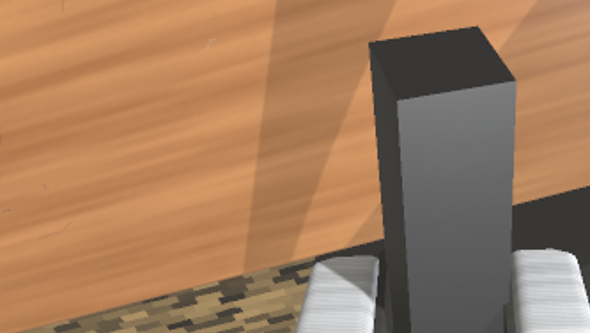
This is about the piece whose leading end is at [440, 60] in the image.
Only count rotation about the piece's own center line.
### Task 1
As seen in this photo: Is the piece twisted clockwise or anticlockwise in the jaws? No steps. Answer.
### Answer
Anticlockwise

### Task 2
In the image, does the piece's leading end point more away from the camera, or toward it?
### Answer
Toward

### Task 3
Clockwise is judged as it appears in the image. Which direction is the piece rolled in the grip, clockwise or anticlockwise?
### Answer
Anticlockwise
